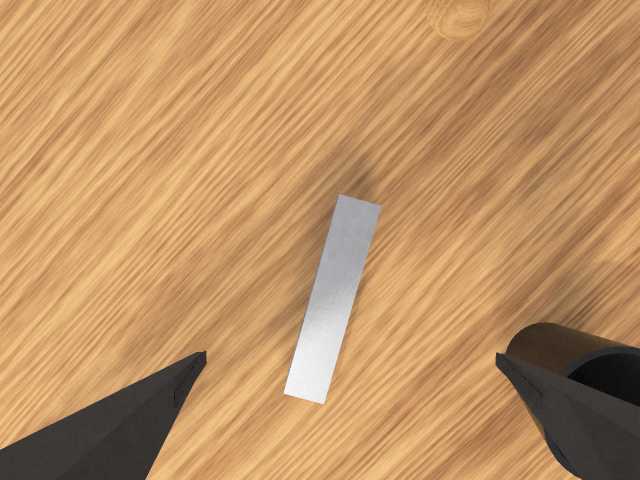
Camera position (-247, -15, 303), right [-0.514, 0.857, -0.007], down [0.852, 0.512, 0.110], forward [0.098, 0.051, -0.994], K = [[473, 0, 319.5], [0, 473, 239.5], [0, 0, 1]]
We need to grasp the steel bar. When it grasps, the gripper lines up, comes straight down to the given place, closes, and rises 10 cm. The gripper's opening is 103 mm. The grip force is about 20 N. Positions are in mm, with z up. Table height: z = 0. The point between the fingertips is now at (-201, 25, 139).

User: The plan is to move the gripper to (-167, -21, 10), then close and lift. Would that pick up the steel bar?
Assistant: No.

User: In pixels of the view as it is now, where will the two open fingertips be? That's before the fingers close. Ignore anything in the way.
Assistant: (167, 291) and (330, 292)

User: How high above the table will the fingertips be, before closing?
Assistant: 10 mm
